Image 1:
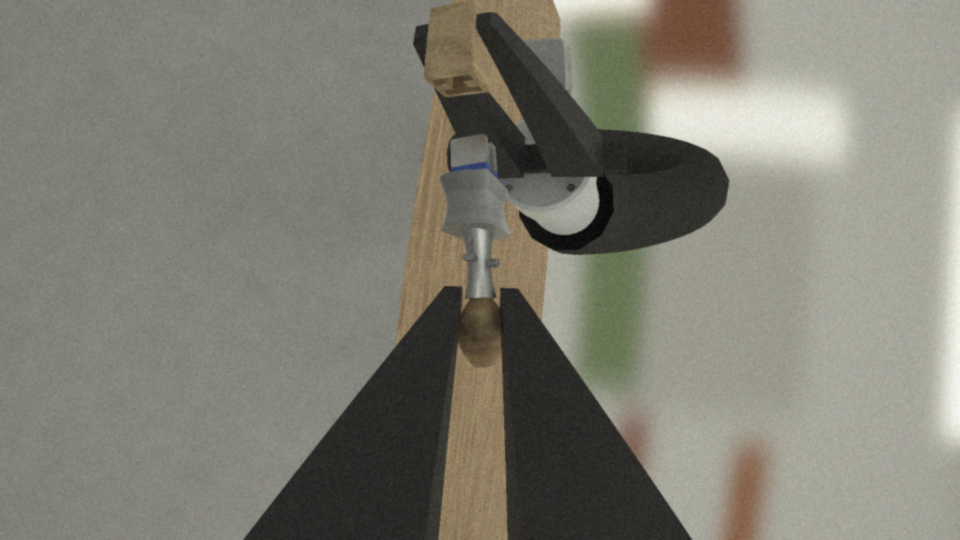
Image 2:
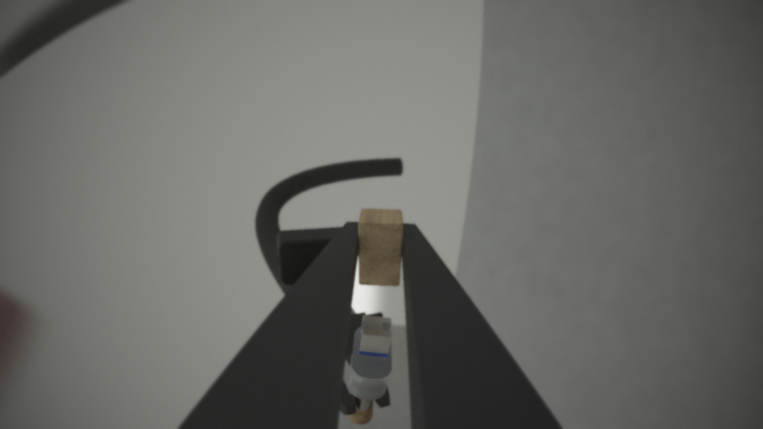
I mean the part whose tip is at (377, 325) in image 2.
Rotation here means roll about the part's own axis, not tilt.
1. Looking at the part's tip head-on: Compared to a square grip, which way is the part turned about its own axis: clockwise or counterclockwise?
clockwise

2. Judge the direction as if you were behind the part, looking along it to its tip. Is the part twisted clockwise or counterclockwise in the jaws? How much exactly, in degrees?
counterclockwise, 19°
